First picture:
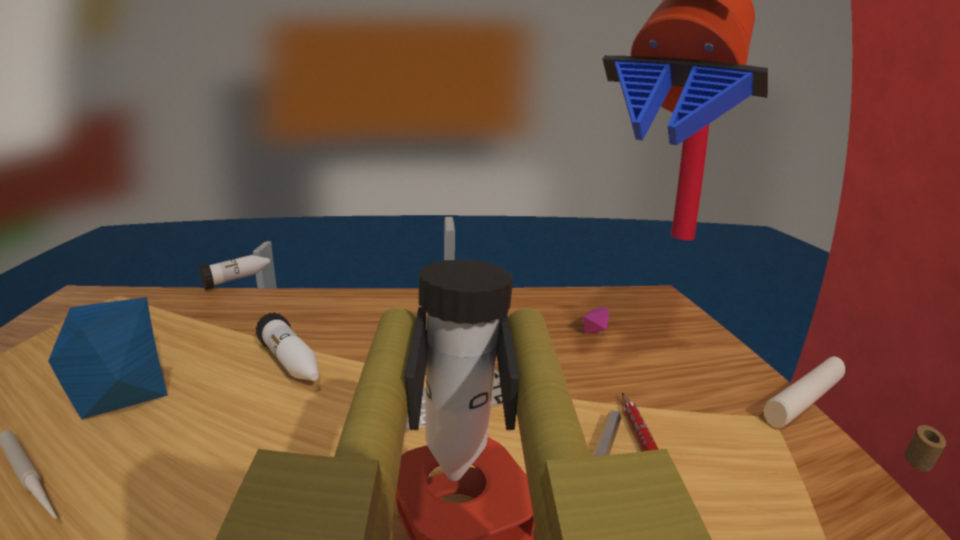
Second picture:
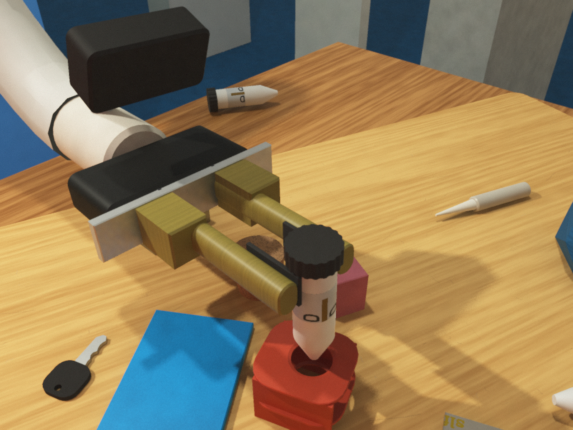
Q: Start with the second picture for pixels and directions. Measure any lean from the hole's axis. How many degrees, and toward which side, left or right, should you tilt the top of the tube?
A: 1.7 degrees, right

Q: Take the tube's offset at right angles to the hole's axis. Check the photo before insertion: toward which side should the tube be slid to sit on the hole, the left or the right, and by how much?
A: The left, 1.0 mm

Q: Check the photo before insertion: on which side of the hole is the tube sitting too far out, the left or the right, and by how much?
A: The right, 1.0 mm

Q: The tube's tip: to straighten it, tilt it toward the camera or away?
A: Toward, by 1.6°.

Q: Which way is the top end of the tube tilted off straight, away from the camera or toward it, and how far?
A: Toward the camera, 1.6 degrees
